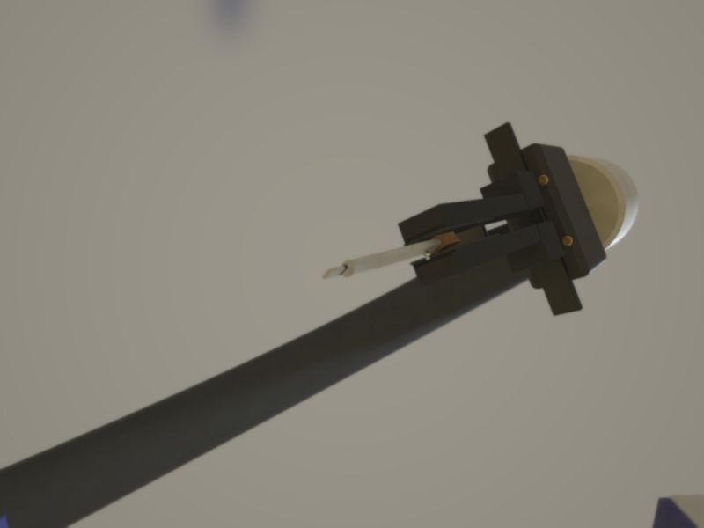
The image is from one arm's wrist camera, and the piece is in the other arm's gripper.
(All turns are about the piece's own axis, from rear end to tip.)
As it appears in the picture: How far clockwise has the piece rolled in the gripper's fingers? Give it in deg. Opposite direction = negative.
-18.6

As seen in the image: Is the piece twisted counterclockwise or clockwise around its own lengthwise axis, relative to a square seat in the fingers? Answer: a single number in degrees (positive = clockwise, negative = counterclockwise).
-18.6

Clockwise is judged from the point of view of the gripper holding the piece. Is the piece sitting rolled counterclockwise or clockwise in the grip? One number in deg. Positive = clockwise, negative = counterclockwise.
18.6
